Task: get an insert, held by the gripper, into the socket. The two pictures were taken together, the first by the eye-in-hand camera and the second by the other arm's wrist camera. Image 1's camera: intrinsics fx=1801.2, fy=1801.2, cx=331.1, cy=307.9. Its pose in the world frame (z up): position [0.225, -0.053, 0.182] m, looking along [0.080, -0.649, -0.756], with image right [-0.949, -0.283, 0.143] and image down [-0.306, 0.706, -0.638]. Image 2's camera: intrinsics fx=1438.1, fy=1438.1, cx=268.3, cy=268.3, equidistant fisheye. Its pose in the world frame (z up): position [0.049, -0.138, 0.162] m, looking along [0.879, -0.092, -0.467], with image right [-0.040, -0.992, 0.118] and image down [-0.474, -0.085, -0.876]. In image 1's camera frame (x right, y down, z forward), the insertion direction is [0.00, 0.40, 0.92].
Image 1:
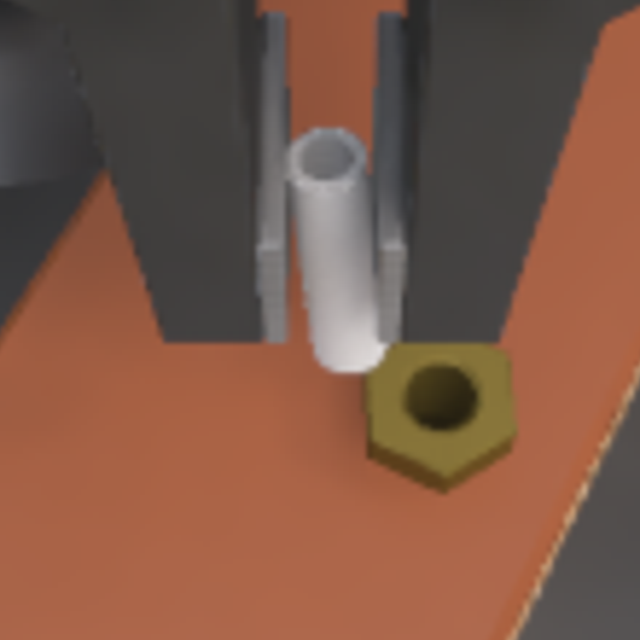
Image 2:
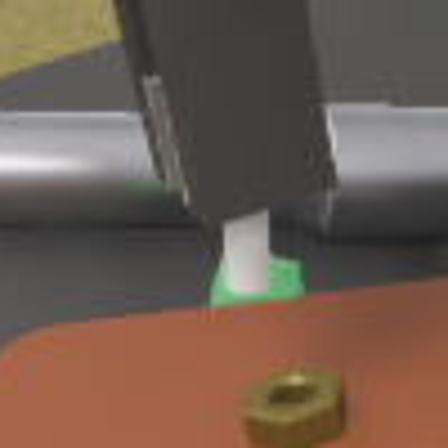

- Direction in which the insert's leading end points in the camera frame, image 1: [0.08, 0.56, 0.82]
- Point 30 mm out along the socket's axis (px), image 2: (250, 208)
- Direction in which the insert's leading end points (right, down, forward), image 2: [0.05, 0.95, 0.31]
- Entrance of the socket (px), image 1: (440, 394)
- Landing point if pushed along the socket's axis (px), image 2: (268, 367)
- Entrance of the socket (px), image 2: (291, 391)
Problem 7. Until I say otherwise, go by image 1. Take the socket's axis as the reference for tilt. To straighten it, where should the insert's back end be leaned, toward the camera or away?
It should be leaned toward the camera.
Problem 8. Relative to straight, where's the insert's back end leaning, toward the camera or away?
It's leaning away from the camera.
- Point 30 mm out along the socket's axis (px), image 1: (461, 260)
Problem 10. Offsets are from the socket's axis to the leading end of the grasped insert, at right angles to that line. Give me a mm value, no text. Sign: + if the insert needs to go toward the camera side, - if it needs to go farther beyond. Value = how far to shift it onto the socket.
-1.3
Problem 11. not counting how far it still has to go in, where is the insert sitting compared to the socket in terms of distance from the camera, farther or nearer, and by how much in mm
nearer, 1.3 mm
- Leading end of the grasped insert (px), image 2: (249, 286)
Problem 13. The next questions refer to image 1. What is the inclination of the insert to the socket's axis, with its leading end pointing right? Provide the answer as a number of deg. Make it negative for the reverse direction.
6
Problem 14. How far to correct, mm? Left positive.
-8.8 mm
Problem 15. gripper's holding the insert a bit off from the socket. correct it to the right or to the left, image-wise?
to the right
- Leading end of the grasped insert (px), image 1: (349, 341)
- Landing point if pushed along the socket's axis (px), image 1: (348, 398)
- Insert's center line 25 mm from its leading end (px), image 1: (327, 165)
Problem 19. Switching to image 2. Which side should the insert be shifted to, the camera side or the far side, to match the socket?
The camera side, 8.5 mm.
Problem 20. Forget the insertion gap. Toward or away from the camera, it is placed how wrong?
Too far away from the camera
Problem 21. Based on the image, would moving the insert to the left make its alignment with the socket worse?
Yes
